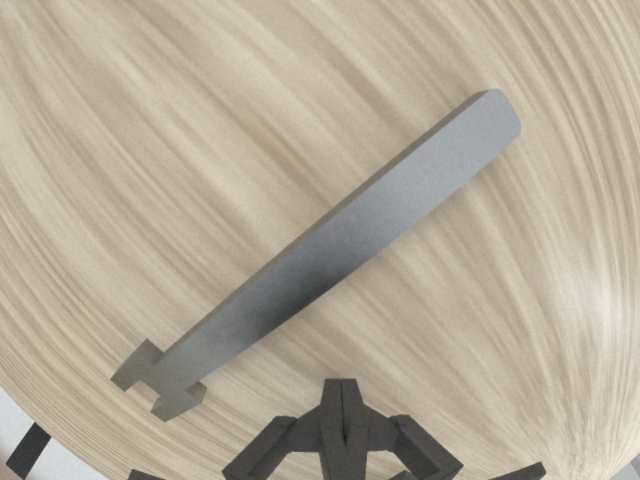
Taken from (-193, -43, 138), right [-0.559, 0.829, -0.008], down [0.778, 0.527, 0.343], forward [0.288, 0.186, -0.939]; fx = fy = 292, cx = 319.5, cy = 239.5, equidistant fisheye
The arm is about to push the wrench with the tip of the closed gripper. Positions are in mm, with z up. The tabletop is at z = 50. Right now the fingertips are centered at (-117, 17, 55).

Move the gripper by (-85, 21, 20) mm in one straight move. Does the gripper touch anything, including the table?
No.
